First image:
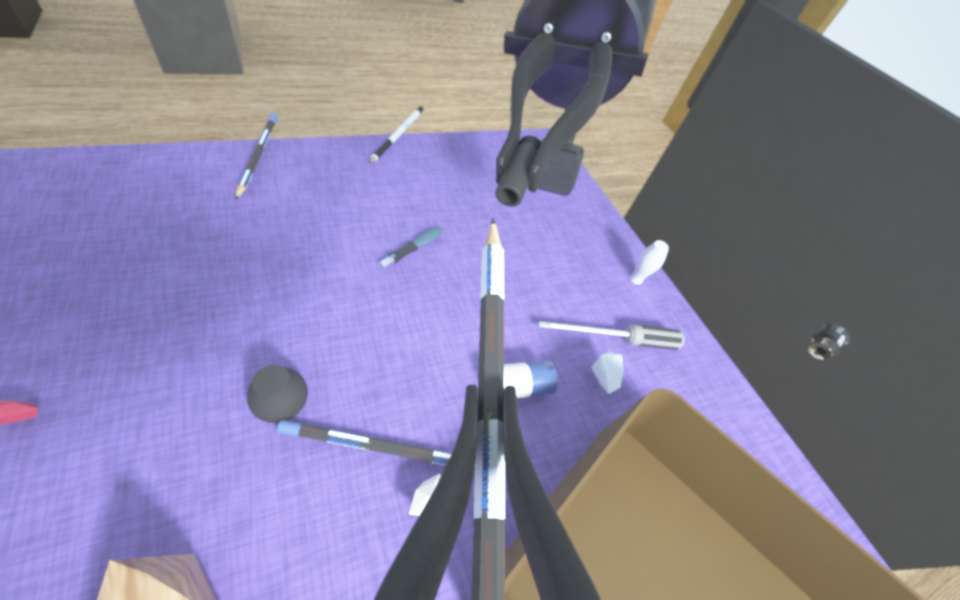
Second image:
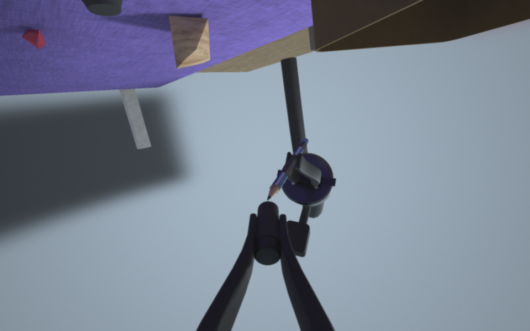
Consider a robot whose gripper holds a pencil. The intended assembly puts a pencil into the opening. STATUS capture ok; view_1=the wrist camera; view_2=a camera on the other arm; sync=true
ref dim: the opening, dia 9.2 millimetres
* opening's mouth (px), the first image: [508, 196]
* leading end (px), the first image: [493, 218]
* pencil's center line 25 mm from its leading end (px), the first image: [492, 266]
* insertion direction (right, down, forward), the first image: [0.34, -0.80, 0.50]
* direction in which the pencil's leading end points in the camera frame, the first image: [0.03, -0.85, 0.53]
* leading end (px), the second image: [267, 199]
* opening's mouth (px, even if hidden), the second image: [268, 209]
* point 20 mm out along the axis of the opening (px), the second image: [268, 193]
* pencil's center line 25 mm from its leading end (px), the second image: [277, 183]
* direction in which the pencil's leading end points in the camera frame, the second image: [-0.34, 0.38, -0.86]
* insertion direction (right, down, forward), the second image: [-0.02, 0.39, -0.92]
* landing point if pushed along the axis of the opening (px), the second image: [267, 216]
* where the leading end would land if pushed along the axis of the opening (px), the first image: [507, 187]
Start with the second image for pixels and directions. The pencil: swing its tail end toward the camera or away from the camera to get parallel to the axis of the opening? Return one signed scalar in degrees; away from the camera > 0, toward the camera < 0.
1
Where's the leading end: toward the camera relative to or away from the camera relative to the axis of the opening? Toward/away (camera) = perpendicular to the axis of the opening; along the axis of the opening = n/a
away
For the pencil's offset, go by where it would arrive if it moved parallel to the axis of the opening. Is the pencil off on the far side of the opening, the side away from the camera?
Yes
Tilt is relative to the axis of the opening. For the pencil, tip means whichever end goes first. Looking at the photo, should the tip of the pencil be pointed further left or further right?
It should be pointed further right.
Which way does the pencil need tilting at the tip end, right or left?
Right
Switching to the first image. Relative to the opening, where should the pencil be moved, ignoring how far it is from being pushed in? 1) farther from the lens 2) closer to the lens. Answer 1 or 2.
1
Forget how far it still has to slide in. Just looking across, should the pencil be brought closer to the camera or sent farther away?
farther away
